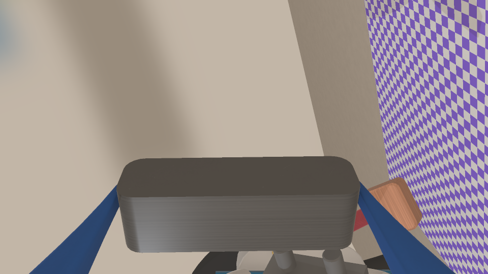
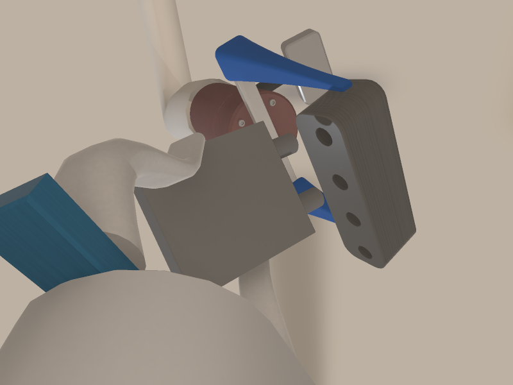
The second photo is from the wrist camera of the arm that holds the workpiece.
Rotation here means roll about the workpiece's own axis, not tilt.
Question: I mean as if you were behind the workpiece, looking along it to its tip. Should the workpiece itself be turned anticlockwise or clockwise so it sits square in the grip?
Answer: Clockwise
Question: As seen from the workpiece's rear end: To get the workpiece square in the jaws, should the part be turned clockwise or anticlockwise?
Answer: Clockwise
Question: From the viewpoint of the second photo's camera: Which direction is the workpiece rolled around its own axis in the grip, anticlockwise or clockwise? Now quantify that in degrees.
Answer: 29 degrees anticlockwise
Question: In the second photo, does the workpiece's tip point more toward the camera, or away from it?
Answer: Away
